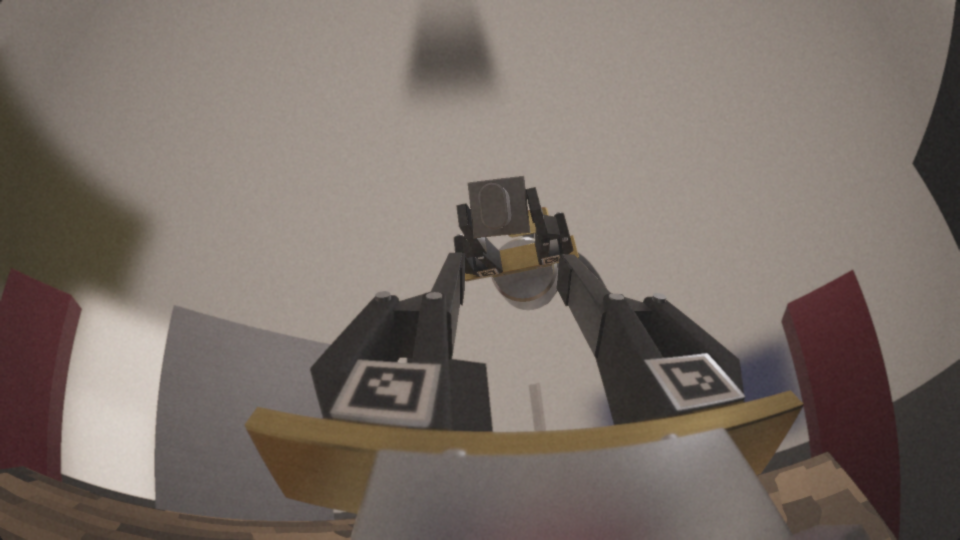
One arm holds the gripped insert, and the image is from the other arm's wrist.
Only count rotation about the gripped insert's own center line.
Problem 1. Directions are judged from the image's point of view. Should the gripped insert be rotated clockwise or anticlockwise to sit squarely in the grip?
anticlockwise

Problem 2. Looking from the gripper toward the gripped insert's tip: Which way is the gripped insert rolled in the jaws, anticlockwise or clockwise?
anticlockwise

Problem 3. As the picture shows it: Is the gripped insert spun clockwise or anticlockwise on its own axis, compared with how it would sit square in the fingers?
clockwise

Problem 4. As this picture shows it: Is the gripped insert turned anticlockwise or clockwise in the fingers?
clockwise
